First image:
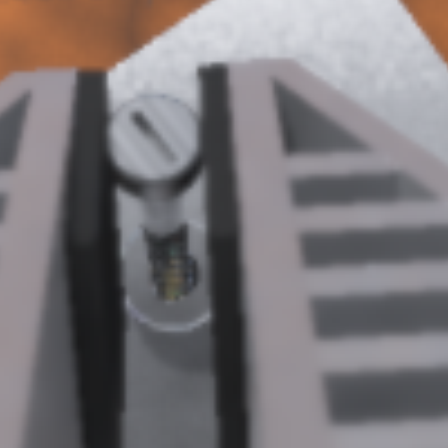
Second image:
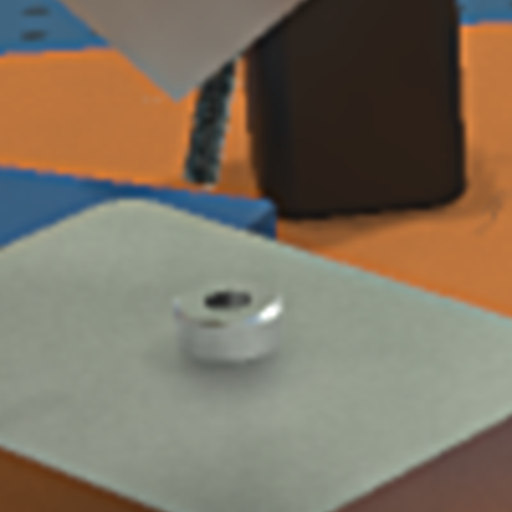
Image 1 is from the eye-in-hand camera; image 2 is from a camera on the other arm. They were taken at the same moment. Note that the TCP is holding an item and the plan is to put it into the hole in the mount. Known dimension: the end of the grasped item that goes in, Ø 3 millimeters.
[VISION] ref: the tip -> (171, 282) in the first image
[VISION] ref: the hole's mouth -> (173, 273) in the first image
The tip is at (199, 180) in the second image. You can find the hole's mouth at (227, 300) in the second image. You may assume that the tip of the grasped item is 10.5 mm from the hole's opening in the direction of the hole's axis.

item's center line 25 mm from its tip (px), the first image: (154, 144)
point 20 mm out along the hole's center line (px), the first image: (169, 248)
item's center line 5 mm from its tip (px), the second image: (210, 120)
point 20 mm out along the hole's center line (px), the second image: (210, 66)
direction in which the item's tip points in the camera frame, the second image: [-0.17, 0.92, 0.35]
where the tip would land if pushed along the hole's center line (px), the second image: (208, 302)
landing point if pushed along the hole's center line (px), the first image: (172, 293)
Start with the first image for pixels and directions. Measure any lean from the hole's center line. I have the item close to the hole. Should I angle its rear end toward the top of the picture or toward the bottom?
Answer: Bottom
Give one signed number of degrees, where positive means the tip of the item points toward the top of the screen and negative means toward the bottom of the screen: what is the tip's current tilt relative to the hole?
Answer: -14.2
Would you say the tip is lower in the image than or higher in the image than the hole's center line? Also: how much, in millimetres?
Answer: lower, 1.5 mm
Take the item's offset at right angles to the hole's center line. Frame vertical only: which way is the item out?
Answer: Toward the bottom
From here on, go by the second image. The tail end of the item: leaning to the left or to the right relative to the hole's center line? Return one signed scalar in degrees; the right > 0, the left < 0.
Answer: 13.8
